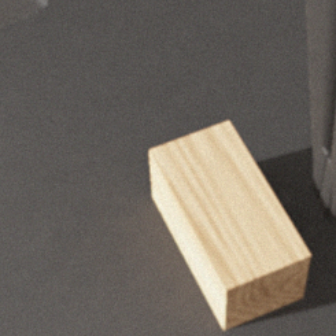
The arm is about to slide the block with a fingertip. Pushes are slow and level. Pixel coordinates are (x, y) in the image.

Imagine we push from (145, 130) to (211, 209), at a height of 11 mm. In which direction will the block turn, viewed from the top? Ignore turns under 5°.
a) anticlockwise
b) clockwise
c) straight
c
